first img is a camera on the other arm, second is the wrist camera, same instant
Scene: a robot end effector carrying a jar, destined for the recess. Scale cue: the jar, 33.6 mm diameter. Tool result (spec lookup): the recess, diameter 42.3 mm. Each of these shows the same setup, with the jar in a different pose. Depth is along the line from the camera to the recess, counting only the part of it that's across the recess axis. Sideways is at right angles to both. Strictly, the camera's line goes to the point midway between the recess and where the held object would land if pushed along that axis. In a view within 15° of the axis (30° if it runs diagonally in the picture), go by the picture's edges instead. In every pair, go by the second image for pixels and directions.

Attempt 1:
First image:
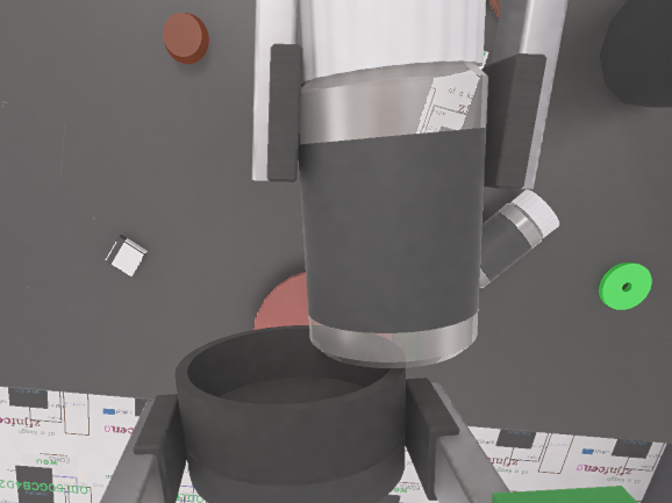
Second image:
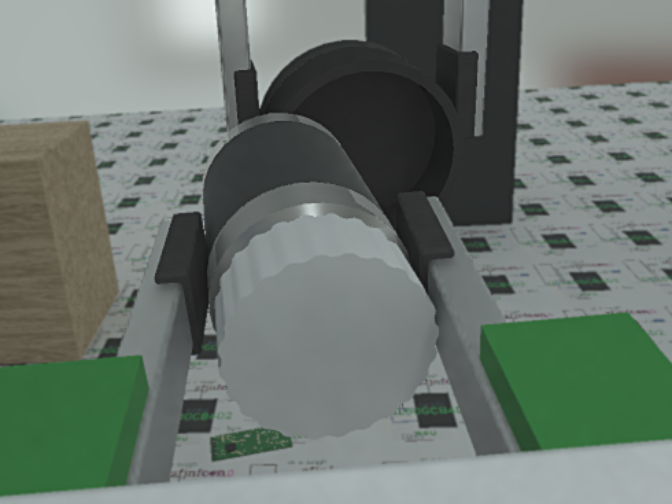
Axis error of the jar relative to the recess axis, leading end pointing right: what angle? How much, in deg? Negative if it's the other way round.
-0.5
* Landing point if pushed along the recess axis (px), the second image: (275, 178)

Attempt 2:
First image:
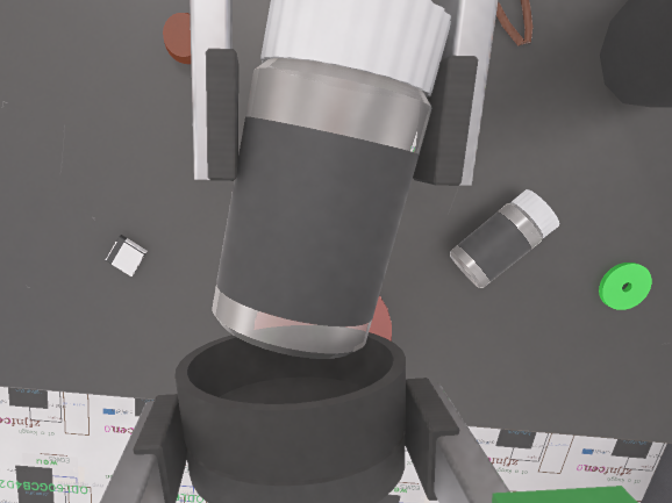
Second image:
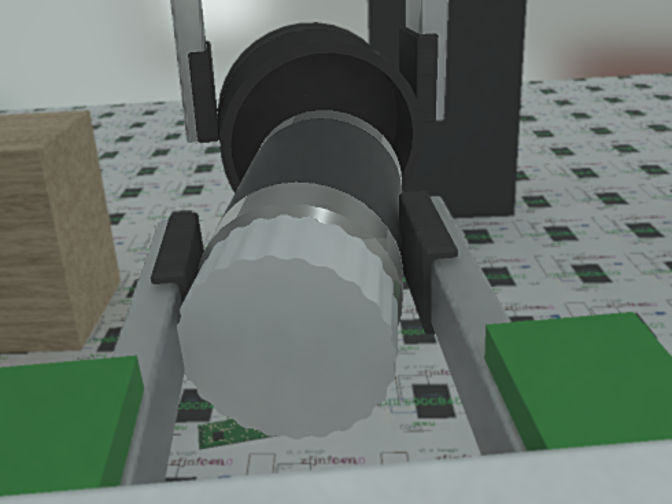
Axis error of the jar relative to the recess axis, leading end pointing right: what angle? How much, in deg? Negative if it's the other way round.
14.6
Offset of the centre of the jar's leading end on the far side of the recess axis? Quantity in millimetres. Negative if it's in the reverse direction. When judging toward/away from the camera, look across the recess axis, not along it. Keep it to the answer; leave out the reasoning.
6
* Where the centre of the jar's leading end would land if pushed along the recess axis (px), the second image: (323, 170)

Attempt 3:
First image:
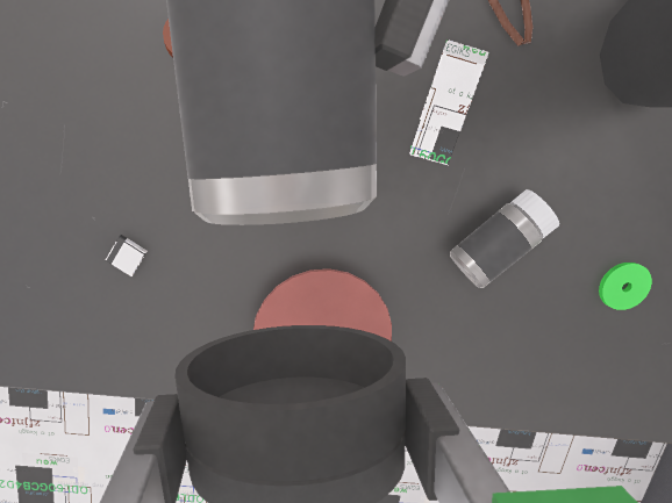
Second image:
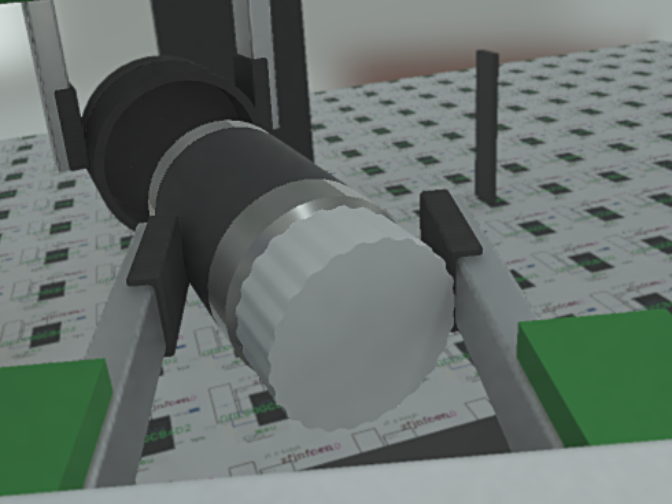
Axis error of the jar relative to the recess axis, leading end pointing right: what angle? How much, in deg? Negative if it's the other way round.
0.0
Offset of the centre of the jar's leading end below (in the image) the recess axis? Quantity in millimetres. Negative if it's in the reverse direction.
-3
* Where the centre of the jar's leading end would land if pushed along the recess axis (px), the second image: (180, 150)
